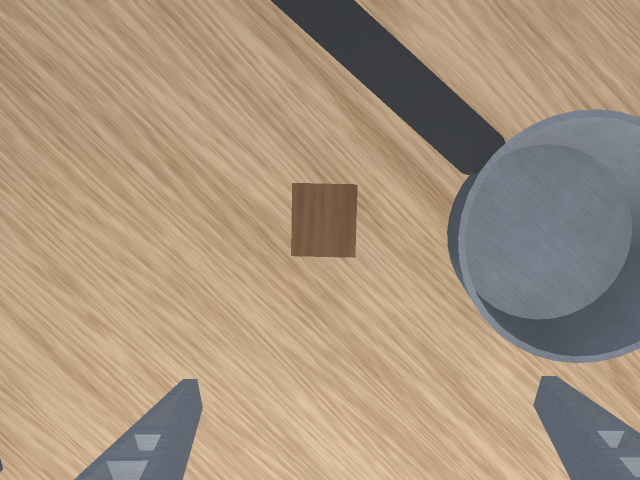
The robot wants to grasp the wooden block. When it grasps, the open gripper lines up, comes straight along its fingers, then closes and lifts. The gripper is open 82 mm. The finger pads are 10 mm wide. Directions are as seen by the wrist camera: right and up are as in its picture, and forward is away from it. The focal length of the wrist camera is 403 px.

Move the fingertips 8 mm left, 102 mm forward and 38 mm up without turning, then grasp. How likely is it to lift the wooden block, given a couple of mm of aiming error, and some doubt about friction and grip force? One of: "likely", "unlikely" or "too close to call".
likely

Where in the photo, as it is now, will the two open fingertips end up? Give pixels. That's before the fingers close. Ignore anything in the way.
[245, 238] and [410, 236]

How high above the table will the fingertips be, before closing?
38 mm

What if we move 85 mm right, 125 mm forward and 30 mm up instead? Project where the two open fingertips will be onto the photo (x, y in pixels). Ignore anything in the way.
[420, 253] and [569, 251]

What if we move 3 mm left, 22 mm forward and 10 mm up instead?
[212, 332] and [487, 329]

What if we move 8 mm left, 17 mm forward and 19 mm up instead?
[191, 305] and [478, 302]

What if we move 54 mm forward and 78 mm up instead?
[242, 134] and [459, 131]

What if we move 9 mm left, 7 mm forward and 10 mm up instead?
[172, 343] and [486, 340]
